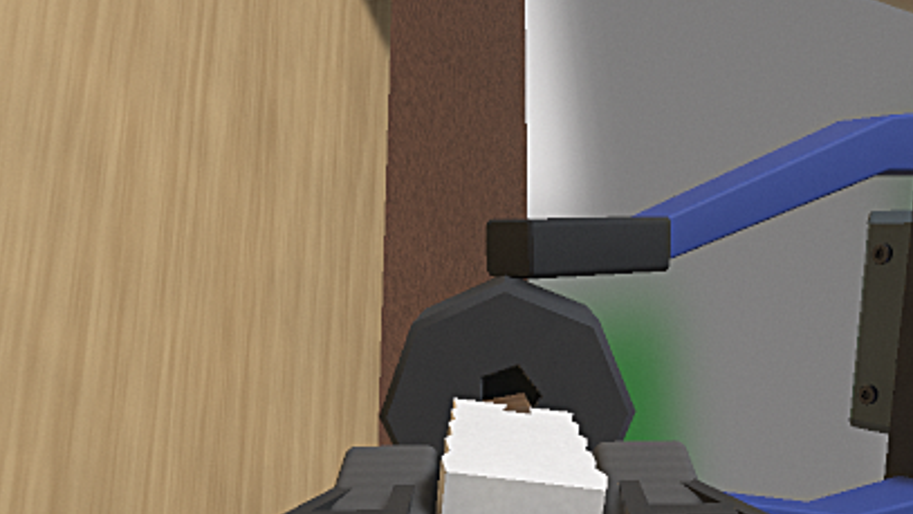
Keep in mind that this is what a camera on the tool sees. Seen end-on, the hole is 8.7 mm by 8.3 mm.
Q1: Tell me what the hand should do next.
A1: Turn the gripped piece 8° anticlockwise, as seen from its rear end. Then push it straight in.
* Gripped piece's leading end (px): [508, 424]
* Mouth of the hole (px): [508, 397]
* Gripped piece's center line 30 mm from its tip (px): [516, 486]
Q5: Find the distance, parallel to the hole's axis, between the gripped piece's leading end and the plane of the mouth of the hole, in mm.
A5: Can't tell exactly when looking along the axis: roughly 10 to 24 mm. A side view would settle it.
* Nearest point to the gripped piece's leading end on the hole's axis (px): [507, 424]
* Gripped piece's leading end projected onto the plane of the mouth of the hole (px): [508, 397]
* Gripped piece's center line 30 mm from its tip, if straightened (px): [507, 497]
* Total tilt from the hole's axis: 3°
